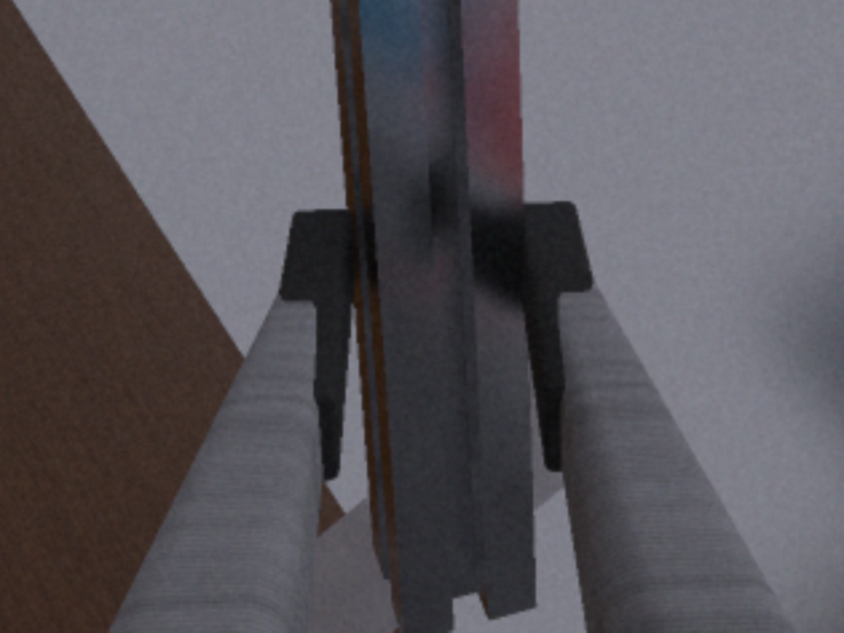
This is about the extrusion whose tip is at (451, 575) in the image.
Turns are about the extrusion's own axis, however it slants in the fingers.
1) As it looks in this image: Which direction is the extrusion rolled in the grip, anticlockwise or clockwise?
Anticlockwise

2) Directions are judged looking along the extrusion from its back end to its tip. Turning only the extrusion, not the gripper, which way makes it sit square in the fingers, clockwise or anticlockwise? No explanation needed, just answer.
Clockwise

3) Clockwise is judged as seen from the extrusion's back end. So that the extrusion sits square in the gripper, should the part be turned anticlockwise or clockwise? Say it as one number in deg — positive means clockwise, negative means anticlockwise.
15

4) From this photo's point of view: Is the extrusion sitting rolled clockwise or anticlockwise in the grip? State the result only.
Anticlockwise
